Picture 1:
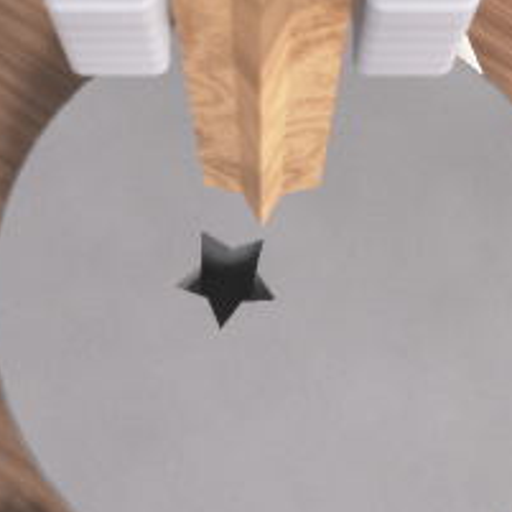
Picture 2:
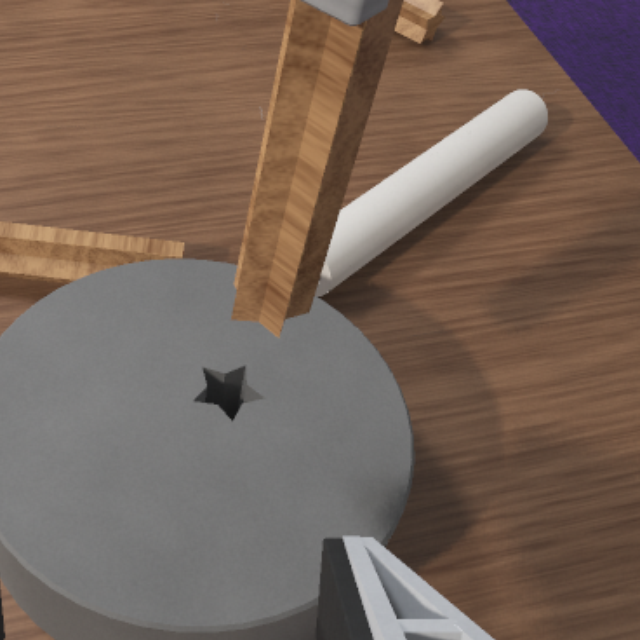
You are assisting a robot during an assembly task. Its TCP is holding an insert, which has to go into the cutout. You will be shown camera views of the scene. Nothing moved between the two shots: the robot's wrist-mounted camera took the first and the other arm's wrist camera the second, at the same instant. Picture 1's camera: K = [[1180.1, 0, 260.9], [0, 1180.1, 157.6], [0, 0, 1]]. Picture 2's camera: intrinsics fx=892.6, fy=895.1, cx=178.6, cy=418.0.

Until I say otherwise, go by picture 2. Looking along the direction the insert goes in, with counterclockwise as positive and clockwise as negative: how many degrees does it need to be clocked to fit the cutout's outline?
-7°
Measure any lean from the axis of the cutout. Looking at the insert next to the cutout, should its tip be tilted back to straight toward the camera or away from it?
Its tip should be tilted back away from the camera.
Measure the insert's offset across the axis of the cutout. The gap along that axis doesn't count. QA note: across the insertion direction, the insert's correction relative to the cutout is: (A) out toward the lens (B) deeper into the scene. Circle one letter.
B
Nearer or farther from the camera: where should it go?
farther
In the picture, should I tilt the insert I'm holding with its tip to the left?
No
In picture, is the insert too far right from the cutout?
Yes
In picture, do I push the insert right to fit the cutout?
No
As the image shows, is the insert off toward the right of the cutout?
Yes
